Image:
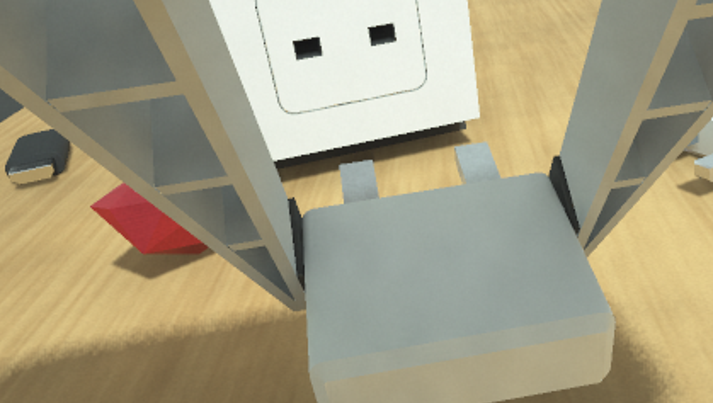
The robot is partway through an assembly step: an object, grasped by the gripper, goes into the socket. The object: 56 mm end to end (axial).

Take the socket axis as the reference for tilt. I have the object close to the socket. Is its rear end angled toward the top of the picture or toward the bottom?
Bottom
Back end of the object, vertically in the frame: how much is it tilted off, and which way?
14°, down
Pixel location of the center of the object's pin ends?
(414, 160)
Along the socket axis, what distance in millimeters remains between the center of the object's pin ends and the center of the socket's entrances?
Can't tell exactly when looking along the axis: probably 87 to 111 mm. A side view would help.
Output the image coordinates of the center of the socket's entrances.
(345, 41)
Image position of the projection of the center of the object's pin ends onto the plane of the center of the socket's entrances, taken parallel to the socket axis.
(343, 62)
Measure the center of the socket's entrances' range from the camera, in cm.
23.2 cm
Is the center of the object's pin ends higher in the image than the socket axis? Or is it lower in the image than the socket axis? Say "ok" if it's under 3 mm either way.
lower
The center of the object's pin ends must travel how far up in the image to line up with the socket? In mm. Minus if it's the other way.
5.9
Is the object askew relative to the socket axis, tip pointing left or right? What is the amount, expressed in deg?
right, 5°
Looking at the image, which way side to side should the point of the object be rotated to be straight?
Left
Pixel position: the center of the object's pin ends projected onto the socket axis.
(418, 130)
